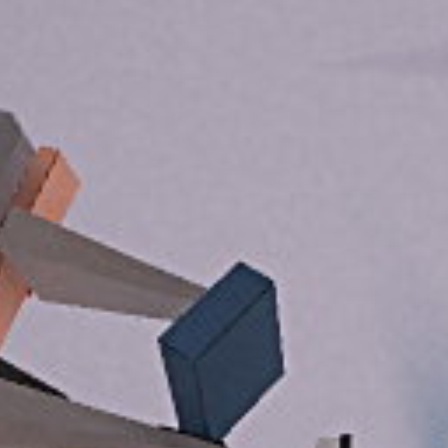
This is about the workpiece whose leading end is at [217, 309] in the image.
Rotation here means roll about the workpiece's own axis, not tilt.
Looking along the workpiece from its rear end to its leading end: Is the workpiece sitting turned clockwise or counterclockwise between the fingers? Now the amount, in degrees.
18° counterclockwise
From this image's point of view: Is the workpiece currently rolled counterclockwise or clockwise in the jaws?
clockwise
